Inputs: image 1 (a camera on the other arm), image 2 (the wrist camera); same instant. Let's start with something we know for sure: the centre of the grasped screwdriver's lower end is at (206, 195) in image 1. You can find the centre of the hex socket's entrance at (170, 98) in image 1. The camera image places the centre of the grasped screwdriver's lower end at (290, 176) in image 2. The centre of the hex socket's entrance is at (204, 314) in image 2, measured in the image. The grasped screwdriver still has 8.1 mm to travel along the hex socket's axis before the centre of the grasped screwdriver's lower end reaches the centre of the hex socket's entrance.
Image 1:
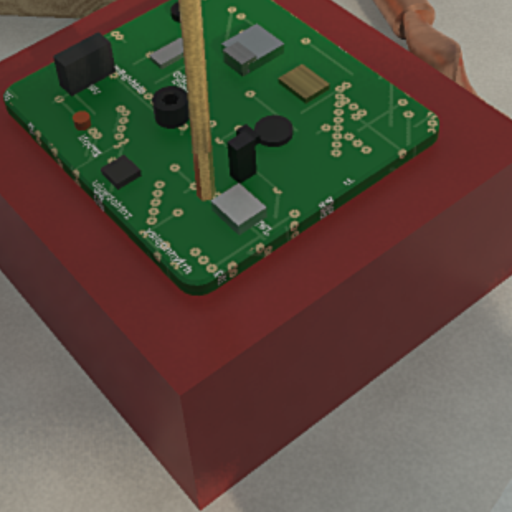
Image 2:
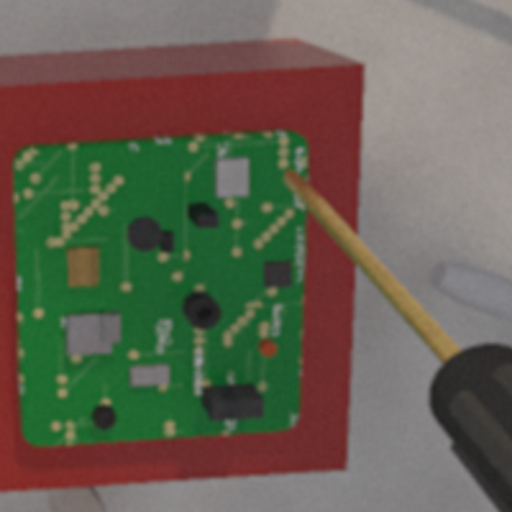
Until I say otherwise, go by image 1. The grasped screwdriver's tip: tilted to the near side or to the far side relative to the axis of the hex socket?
Near side

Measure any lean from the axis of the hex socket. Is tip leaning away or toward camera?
toward

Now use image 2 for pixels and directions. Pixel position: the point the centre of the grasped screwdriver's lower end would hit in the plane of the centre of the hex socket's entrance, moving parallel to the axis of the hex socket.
(276, 166)

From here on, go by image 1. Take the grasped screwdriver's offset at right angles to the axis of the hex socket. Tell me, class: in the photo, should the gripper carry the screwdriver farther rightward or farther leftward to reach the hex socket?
It should carry it farther leftward.

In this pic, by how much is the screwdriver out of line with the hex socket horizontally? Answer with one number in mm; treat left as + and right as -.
-4.1 mm

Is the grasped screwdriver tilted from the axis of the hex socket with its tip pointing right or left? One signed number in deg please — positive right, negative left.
-1

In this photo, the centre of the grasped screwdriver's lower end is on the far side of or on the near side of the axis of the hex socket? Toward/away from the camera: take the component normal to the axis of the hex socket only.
Near side

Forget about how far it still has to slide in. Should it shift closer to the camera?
No

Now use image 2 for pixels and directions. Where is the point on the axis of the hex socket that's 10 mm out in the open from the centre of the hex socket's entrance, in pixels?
(218, 332)

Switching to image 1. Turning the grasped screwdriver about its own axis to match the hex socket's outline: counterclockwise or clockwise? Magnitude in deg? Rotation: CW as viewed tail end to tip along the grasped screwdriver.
Hard to tell from this view: somewhere between 21° clockwise and 15° counterclockwise. A closer look or another angle would help.

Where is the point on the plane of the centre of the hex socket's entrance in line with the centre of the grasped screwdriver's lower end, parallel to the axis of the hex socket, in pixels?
(209, 227)

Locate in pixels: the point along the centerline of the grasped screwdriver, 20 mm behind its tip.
(197, 97)

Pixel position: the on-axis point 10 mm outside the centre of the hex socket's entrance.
(164, 58)

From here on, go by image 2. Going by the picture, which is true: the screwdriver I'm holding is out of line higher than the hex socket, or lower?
higher
